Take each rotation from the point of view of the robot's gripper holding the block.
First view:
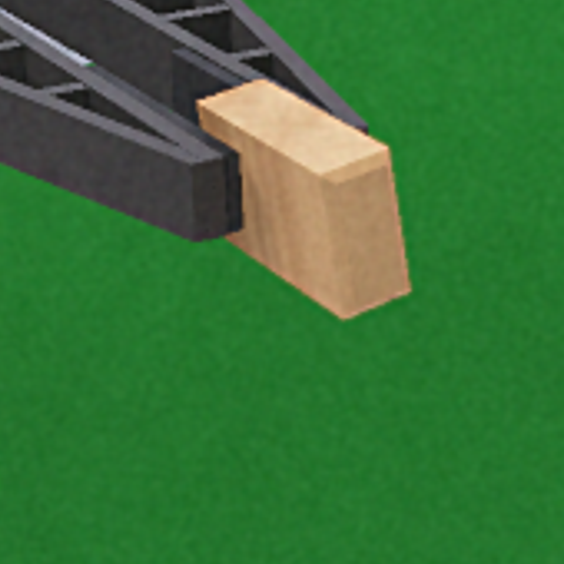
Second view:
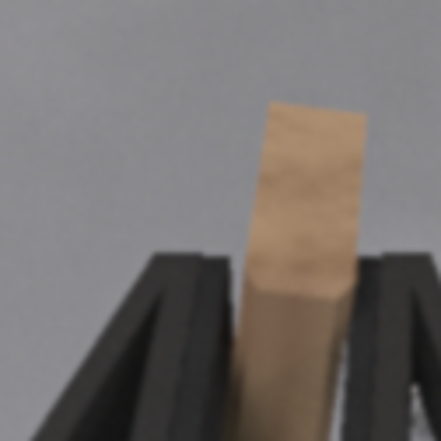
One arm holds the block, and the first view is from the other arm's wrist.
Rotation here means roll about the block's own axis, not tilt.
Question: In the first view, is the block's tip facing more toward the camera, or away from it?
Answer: Toward

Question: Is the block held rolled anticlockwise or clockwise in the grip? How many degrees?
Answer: Clockwise, 9°

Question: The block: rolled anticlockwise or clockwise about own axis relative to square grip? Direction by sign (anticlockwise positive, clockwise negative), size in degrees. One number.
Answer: -9
